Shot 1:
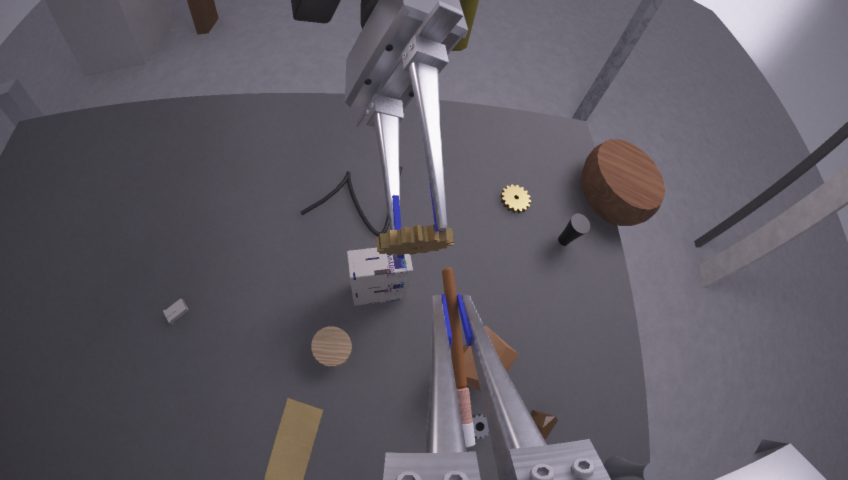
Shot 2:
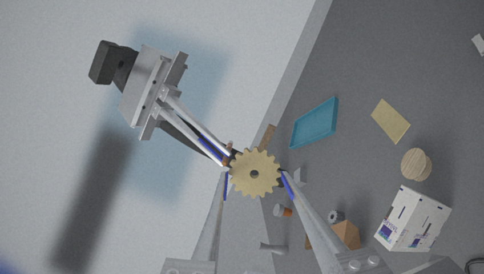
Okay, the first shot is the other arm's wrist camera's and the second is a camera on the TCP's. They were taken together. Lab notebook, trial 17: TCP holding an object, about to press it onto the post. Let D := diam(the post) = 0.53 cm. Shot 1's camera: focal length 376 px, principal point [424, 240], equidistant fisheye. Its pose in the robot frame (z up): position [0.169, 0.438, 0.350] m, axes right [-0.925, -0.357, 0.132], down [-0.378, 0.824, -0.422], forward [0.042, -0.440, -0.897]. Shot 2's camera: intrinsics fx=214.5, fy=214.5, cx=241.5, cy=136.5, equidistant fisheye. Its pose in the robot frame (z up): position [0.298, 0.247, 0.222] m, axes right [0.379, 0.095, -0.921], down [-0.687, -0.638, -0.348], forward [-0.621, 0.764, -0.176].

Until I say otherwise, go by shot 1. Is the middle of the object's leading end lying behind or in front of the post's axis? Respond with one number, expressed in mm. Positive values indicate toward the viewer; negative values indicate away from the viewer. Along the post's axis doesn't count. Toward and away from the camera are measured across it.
-22

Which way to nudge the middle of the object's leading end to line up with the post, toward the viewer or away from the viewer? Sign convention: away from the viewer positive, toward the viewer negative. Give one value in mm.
-22

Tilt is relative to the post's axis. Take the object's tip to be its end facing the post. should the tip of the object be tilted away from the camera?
no

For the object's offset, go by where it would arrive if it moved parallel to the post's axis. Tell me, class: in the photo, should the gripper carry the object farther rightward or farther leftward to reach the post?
It should carry it farther rightward.

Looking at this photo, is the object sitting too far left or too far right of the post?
It's sitting too far left.

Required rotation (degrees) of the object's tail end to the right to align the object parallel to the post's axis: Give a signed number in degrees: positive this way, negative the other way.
+0.3

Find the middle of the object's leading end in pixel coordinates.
[416, 248]

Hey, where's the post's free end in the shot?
[447, 268]

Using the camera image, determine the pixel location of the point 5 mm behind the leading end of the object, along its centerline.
[415, 238]

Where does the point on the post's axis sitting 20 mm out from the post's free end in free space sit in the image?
[442, 226]

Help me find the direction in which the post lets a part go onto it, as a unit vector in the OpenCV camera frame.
[0.10, 0.95, -0.30]

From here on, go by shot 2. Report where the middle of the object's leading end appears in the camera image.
[254, 171]

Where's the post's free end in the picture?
[224, 163]

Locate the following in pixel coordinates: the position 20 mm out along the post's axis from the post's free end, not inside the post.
[221, 172]

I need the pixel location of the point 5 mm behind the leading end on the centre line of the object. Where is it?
[254, 173]

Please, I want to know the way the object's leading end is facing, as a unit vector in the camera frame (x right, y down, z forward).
[0.11, -0.13, 0.99]

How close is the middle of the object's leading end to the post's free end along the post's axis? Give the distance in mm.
17 mm

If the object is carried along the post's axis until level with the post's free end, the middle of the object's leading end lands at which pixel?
[254, 164]

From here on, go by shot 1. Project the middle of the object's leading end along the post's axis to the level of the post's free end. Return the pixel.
[419, 280]

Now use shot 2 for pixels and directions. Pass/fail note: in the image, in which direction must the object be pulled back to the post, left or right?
Left

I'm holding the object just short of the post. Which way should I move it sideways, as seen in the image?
Left.

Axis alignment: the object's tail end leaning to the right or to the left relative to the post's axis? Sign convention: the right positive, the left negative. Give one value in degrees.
-5.8
